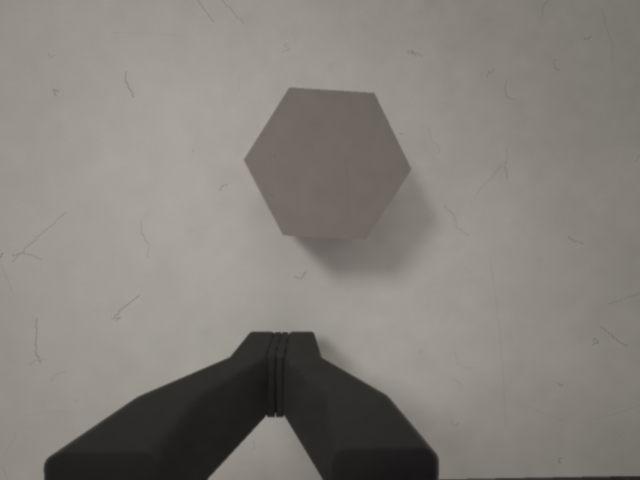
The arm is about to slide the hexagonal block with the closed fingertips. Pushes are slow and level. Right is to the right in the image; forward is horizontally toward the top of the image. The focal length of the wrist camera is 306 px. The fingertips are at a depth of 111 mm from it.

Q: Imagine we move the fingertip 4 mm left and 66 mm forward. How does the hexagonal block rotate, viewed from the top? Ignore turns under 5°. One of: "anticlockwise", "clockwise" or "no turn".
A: clockwise

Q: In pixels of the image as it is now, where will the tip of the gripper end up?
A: [269, 174]

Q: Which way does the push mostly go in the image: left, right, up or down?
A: up

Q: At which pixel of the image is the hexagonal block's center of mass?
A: [326, 171]

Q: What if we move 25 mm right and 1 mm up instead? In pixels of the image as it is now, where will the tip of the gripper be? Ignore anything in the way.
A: [349, 357]

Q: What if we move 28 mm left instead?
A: [202, 359]

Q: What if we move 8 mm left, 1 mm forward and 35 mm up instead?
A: [236, 416]
